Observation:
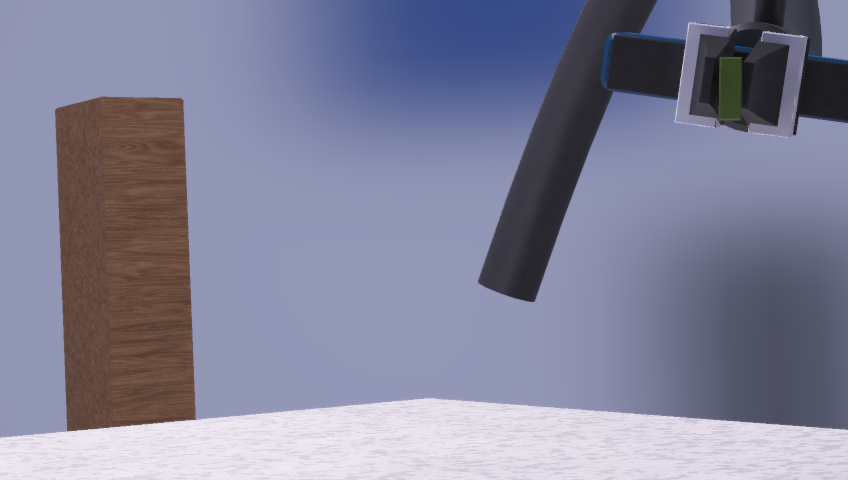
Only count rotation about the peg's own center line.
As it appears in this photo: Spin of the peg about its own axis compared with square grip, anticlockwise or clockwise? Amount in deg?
anticlockwise, 8°

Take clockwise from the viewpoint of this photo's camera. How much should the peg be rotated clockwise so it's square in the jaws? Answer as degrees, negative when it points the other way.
8
